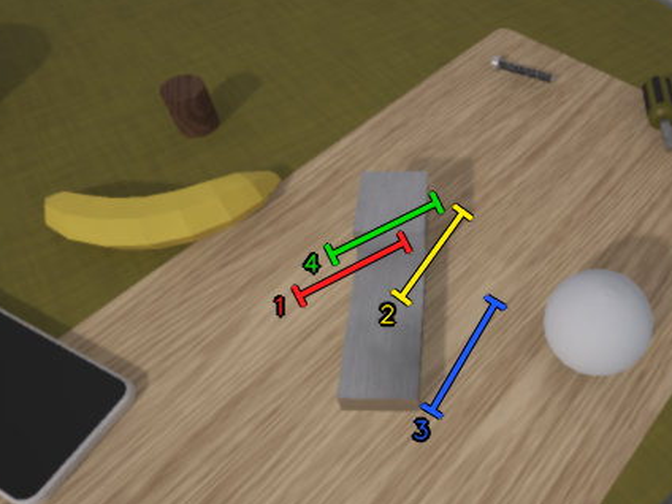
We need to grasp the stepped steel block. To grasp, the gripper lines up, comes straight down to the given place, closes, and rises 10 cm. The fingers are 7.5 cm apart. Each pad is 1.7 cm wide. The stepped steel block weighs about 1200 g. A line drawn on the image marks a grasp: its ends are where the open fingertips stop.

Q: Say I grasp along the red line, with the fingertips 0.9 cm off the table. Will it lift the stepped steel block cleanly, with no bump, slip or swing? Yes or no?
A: No
